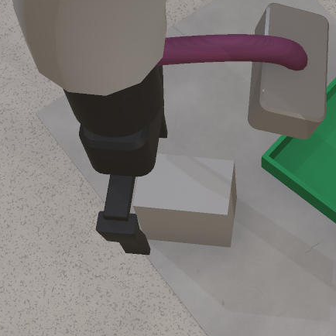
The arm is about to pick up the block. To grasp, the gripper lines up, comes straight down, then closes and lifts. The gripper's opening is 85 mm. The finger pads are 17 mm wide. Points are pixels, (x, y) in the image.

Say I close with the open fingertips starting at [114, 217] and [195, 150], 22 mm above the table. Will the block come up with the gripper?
No
